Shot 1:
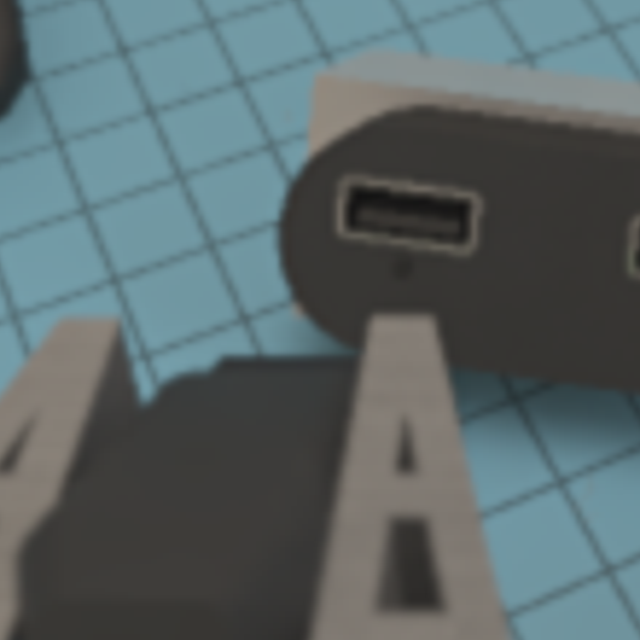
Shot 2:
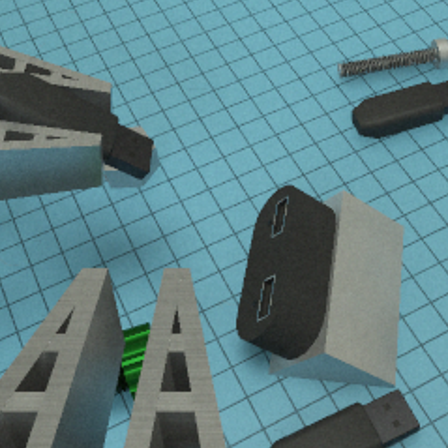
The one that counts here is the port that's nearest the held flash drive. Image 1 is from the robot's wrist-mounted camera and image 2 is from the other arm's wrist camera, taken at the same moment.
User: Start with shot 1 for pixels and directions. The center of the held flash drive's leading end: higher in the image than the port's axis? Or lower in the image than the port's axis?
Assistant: lower
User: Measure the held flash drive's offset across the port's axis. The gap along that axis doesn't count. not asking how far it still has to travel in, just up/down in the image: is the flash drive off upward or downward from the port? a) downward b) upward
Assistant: a
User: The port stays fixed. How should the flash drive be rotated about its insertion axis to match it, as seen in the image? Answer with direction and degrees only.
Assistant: clockwise 7 degrees
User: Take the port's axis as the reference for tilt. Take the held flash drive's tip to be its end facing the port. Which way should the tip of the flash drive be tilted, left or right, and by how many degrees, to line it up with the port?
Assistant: Right, 5 degrees
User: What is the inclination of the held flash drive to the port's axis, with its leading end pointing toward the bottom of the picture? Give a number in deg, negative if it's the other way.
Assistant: 0
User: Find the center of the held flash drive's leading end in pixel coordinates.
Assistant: (306, 384)
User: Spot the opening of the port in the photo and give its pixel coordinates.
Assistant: (407, 214)
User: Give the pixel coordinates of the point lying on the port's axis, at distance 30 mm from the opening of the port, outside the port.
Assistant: (326, 288)
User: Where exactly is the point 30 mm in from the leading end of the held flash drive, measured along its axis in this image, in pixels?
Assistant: (203, 546)
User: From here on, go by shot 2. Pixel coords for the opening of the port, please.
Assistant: (279, 216)
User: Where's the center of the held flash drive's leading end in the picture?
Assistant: (147, 160)
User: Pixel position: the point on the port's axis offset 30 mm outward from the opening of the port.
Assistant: (197, 170)
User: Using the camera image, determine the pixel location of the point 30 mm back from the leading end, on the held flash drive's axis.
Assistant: (45, 112)
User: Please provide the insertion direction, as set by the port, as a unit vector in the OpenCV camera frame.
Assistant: [0.77, 0.44, 0.46]
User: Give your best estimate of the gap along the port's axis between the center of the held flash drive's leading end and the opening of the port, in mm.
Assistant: 43.6 mm
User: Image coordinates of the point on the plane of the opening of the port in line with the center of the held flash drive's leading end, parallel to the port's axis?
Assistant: (271, 227)
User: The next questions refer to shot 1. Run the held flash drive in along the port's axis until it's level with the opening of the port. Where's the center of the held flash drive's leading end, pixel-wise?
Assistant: (429, 253)
